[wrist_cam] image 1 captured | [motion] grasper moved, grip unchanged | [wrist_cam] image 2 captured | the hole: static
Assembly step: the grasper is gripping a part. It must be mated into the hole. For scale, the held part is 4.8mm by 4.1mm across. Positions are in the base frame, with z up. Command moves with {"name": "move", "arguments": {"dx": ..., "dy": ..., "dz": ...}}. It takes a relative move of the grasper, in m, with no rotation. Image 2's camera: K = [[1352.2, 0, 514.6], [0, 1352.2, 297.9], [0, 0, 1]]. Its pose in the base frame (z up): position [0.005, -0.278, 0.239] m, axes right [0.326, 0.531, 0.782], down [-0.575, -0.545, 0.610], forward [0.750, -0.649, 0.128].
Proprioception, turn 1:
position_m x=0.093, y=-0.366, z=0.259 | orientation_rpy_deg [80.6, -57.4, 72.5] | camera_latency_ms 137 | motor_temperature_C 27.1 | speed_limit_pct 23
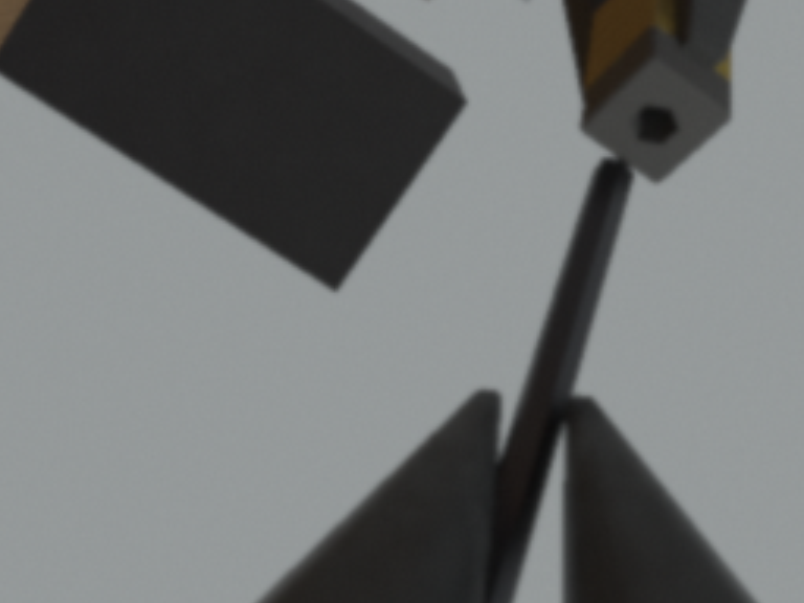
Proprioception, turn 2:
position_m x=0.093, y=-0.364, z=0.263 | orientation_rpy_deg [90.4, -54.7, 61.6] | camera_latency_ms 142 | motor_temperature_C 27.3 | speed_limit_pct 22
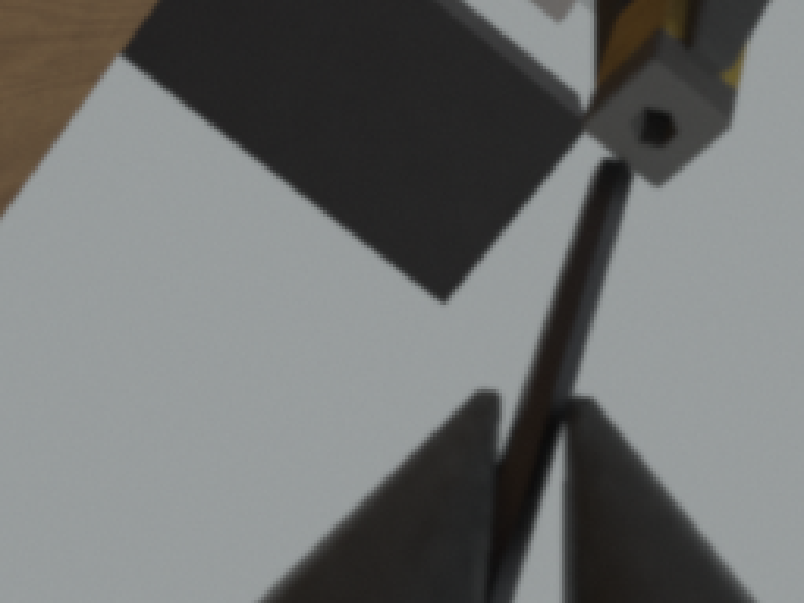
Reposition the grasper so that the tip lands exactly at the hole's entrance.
{"name": "move", "arguments": {"dx": 0.000, "dy": 0.008, "dz": 0.000}}
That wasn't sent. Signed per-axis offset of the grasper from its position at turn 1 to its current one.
x=0.000, y=0.002, z=0.004
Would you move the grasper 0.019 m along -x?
{"name": "move", "arguments": {"dx": -0.019, "dy": 0.000, "dz": 0.000}}
